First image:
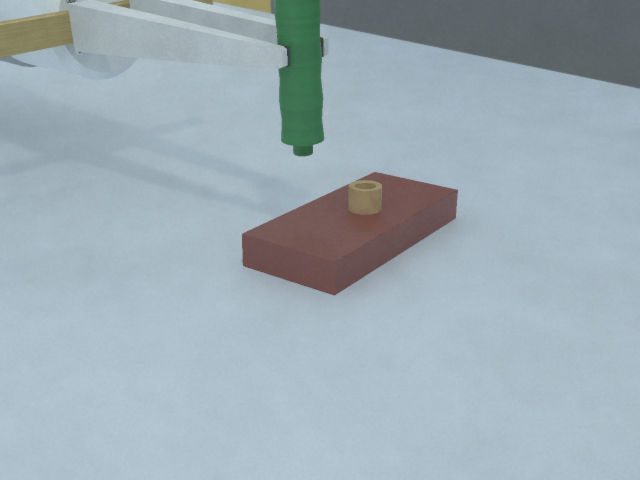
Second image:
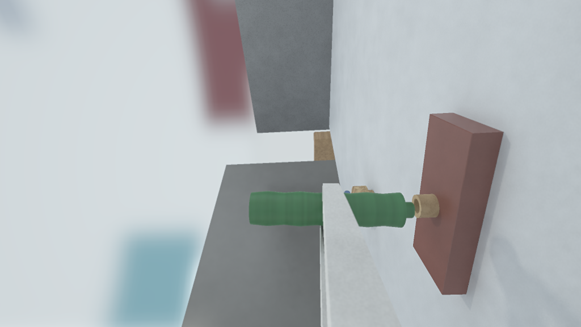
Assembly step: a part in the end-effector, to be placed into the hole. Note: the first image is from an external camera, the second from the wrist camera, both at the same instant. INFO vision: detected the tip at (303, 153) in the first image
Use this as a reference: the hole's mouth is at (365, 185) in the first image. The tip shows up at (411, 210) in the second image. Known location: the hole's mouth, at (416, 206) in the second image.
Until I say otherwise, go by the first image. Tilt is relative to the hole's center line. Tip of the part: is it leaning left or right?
Right.
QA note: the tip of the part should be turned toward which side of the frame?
Left
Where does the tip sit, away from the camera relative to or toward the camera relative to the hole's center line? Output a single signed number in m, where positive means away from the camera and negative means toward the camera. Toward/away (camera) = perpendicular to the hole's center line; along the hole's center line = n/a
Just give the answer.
0.003
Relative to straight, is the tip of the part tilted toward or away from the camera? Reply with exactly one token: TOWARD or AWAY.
AWAY
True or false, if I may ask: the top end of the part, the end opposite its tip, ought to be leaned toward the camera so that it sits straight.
False
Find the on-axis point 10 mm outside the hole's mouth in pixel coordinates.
(366, 161)
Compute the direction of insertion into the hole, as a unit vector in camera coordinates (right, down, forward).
[-0.01, 0.92, 0.39]
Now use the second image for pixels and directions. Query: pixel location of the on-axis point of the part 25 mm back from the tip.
(361, 209)
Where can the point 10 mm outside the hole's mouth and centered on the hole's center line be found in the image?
(398, 206)
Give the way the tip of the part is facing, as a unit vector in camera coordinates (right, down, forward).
[1.00, 0.01, -0.02]
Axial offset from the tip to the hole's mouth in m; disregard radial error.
0.012 m
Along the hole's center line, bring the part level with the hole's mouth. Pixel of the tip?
(436, 209)
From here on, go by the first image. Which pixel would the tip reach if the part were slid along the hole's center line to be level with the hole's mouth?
(303, 182)
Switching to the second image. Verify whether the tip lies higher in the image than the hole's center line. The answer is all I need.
No
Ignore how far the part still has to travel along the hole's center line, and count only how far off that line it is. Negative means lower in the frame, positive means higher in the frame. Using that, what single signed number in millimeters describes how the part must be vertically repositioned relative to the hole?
+2 mm
